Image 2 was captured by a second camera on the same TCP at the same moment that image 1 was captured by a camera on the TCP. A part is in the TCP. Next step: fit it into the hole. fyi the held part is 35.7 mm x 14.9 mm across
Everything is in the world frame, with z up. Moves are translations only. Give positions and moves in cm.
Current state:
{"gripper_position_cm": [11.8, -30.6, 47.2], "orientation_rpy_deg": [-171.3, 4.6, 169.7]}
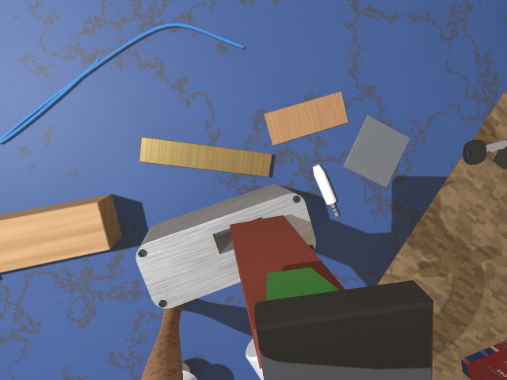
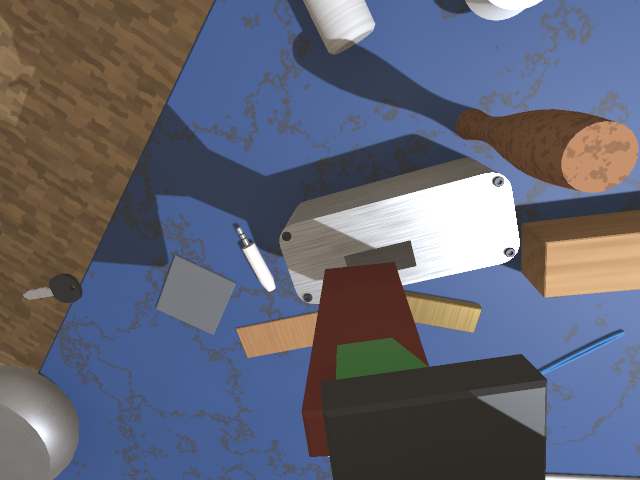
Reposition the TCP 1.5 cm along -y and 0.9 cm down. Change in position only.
[0.0, -1.5, -0.9]

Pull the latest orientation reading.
[-171.3, 4.6, 169.7]
